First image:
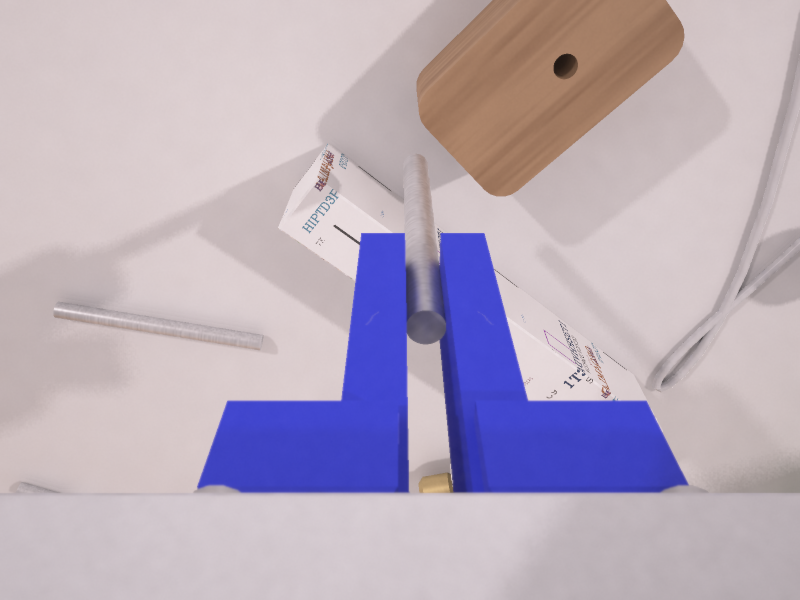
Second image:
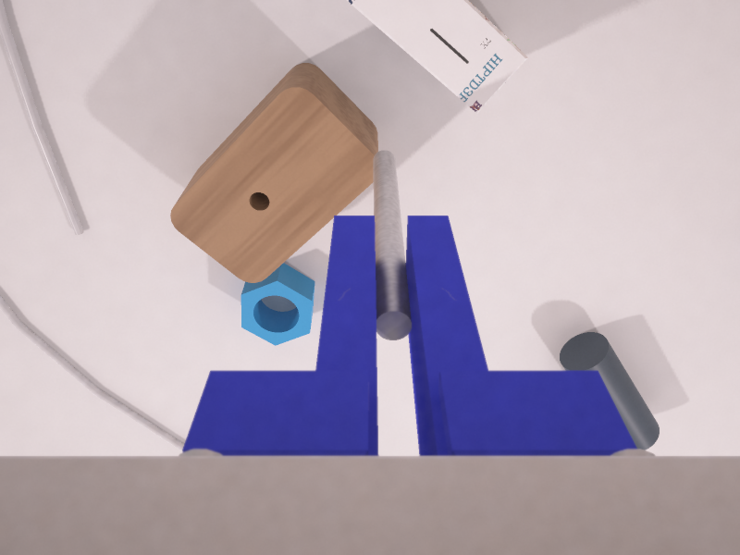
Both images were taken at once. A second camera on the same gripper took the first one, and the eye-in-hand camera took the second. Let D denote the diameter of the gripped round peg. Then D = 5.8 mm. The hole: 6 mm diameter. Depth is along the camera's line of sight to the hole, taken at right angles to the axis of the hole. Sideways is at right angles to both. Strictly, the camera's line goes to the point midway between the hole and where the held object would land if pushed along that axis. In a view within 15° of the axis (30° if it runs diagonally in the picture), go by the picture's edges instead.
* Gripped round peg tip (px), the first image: (415,165)
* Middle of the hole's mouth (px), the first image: (565,66)
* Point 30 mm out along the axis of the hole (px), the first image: (598,94)
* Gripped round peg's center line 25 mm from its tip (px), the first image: (418,205)
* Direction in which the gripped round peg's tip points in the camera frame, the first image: [0.00, -0.51, 0.86]
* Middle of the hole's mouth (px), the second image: (259,201)
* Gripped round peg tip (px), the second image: (384,160)
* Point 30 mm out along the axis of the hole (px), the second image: (241,251)
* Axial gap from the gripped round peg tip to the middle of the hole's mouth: 17 mm
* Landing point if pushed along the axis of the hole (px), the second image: (383,138)
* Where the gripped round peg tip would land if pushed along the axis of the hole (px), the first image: (414,144)

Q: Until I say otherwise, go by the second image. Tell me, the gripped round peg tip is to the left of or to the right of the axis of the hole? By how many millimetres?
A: Right, 32 mm

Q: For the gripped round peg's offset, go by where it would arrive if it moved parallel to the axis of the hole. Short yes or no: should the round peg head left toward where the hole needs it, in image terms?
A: Yes

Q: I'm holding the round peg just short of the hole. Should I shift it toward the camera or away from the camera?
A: I should shift it away from the camera.

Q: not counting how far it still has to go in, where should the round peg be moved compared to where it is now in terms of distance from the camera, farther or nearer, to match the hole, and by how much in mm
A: farther, 27 mm
